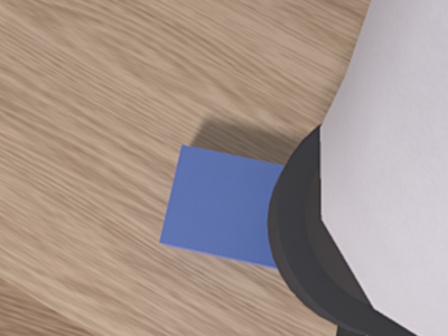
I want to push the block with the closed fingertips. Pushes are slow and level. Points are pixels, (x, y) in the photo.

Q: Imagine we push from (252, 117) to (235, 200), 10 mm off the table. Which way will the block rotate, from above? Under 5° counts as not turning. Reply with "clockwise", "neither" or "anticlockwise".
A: neither

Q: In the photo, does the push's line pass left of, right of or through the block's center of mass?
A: Through it

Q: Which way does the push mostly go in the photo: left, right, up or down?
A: down
